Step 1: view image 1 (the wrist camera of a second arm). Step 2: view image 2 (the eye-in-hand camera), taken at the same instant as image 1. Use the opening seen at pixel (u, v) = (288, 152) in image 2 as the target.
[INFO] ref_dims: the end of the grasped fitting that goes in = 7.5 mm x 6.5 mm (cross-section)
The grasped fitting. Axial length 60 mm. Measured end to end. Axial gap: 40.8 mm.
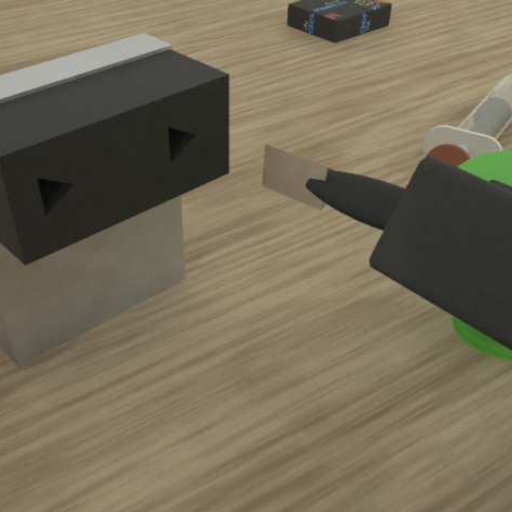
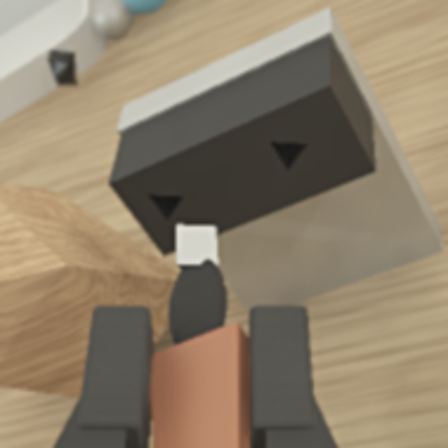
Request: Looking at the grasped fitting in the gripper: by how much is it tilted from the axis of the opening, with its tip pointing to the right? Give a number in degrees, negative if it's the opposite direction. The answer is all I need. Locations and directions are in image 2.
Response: -6.1
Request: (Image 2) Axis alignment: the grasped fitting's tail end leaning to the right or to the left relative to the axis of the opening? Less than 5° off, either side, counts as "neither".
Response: Right
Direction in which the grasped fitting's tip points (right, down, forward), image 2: [-0.05, -0.66, 0.75]
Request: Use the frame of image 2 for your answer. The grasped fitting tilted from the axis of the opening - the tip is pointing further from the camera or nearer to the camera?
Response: Further
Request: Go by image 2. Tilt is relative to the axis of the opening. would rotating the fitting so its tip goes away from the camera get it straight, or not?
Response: no
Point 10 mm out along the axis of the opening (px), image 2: (287, 178)
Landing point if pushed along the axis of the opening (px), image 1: (130, 89)
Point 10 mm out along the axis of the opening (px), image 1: (206, 157)
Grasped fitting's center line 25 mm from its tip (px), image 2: (198, 318)
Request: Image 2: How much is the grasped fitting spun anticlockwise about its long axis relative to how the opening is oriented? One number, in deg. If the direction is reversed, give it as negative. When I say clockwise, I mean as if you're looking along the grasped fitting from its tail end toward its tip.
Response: -3.9
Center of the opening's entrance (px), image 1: (178, 141)
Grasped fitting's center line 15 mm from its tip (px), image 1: (346, 190)
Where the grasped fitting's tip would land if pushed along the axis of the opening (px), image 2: (211, 119)
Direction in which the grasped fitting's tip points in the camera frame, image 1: [-0.74, -0.44, 0.51]
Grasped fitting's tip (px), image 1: (271, 161)
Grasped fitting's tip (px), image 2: (195, 235)
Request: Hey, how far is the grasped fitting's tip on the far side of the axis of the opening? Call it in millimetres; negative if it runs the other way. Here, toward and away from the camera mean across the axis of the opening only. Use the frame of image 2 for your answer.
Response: -6.8
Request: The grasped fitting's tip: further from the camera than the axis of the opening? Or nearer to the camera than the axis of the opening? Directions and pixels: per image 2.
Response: Nearer
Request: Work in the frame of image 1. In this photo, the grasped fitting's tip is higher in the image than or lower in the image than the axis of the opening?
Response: Higher
